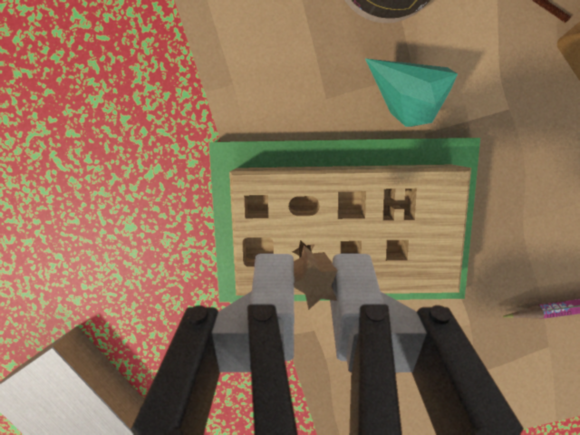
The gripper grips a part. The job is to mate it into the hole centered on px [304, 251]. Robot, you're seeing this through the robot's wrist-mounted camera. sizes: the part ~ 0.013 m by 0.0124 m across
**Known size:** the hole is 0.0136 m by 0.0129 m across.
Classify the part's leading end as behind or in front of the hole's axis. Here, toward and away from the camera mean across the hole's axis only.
In front

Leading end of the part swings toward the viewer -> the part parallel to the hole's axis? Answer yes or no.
Yes

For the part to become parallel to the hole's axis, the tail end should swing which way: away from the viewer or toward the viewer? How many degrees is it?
11° away

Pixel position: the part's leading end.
x=309, y=262

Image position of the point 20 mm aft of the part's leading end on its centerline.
x=312, y=272

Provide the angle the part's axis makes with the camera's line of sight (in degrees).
9

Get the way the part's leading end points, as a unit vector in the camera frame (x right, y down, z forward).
[0.01, -0.03, 1.00]

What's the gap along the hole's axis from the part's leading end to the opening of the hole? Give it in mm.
58.8 mm

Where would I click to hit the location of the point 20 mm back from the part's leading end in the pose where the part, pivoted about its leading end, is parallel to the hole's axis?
x=312, y=284

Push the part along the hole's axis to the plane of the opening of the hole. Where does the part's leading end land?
x=303, y=224
